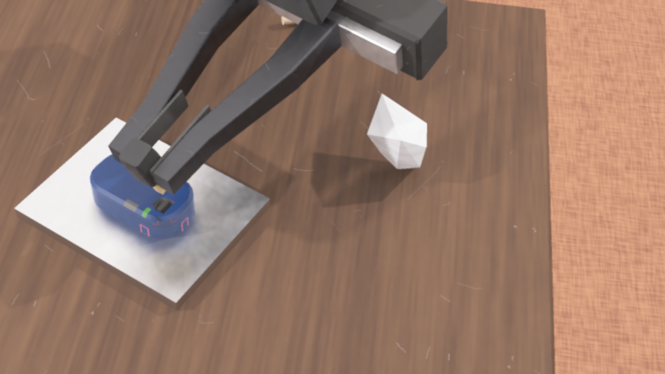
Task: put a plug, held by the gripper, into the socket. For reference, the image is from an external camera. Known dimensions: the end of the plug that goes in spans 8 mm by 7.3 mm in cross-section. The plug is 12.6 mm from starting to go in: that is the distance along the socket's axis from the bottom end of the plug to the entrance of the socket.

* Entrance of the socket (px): [162, 204]
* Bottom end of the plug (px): [162, 184]
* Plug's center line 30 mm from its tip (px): [135, 152]
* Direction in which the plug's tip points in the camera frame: [0.25, 0.47, 0.85]
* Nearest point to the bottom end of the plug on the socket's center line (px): [160, 187]
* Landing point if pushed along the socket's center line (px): [164, 202]
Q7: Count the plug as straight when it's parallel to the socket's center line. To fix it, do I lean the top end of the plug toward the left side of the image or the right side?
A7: Right side
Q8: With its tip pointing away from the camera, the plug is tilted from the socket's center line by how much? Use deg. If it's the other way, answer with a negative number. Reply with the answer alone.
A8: 9
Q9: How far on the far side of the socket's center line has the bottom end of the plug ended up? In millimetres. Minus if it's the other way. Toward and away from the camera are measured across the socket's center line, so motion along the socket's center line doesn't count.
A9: 1
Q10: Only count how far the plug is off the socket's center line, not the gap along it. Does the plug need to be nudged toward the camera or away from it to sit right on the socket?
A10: Toward it
